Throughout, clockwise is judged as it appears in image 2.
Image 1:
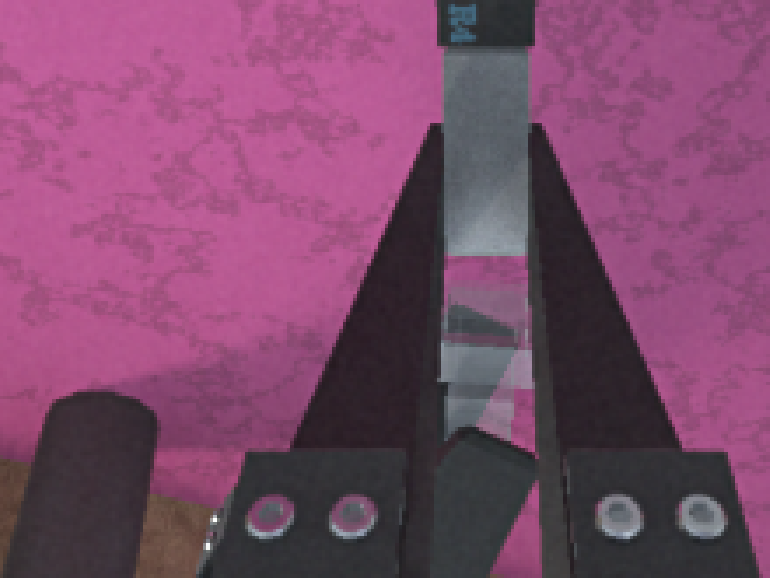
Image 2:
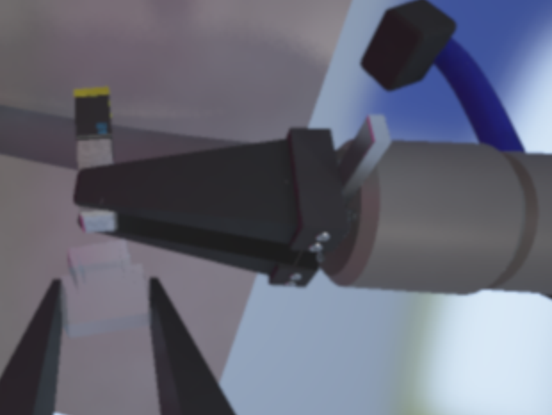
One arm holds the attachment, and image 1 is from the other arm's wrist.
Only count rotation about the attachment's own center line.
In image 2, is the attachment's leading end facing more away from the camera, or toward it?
away

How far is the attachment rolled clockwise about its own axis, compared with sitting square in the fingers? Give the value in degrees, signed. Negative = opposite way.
-7
